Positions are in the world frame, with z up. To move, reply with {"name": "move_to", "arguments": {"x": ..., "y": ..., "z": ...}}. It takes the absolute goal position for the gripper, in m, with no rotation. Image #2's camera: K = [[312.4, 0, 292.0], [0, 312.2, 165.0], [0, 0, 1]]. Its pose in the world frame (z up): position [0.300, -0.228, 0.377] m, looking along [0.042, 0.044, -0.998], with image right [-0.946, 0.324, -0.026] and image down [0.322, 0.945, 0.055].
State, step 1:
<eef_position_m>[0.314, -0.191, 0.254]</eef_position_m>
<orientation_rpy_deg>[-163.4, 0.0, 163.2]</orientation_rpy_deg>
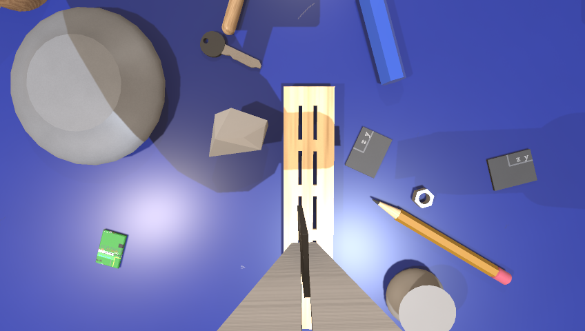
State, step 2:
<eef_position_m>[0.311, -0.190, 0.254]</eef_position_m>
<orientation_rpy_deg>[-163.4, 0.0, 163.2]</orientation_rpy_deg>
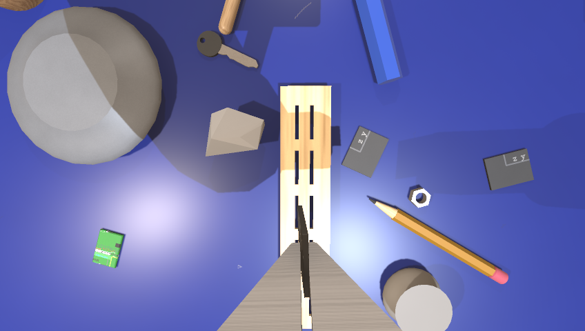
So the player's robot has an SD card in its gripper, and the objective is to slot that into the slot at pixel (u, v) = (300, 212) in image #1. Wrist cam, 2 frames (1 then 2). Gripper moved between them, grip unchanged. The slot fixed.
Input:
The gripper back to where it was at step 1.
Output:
{"name": "move_to", "arguments": {"x": 0.314, "y": -0.191, "z": 0.254}}
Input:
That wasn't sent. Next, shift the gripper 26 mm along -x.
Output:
{"name": "move_to", "arguments": {"x": 0.285, "y": -0.190, "z": 0.254}}
